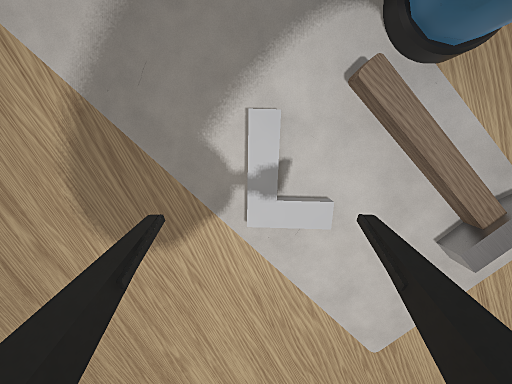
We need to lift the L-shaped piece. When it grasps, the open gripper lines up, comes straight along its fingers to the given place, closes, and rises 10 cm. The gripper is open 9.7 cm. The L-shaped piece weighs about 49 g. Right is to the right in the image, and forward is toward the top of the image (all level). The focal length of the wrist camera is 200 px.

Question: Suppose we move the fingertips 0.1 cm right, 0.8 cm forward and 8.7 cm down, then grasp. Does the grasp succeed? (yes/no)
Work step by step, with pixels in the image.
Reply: Open fingertips: [208, 175] and [314, 174]
Their height above the table: 1.1 cm
Way in: clear.
The fingers overlap it by 0.2 cm from their tips.
Width at the pads: 2.7 cm
Once gripped, the pads press on it head-on.
Weight: about 49 g
Center of mass: [276, 185]
The pads can hold that.
Answer: yes
